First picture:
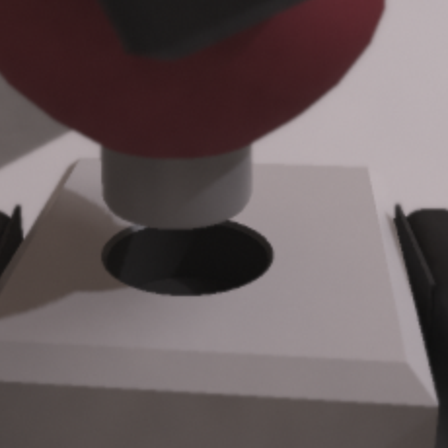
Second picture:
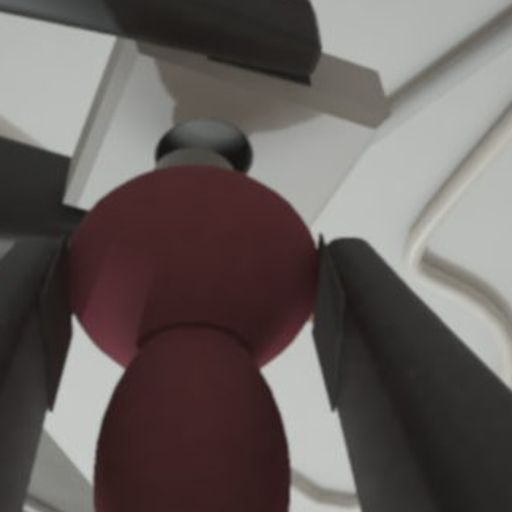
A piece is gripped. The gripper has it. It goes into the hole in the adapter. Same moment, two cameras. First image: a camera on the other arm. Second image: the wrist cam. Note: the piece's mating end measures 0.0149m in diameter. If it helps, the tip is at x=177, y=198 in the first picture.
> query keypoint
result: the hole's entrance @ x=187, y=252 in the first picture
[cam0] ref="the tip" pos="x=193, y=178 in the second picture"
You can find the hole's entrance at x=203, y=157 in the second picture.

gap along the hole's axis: 7.3 mm
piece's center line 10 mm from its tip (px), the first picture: x=176, y=103
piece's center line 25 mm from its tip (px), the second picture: x=192, y=293
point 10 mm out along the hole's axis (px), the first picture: x=186, y=164
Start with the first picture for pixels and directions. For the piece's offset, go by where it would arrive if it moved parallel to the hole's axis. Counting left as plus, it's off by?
1.0 mm
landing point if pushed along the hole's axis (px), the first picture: x=177, y=262
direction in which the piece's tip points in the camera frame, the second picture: [-0.01, -0.68, 0.73]
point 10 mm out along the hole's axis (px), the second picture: x=204, y=196
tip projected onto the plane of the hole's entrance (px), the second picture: x=193, y=151
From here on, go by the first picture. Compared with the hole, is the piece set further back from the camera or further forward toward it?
Further forward
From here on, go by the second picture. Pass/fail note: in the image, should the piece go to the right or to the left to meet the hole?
To the right
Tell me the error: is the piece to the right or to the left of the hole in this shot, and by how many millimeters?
To the left, 1.9 millimeters
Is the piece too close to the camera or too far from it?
Too close
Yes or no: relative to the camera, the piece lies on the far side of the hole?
No
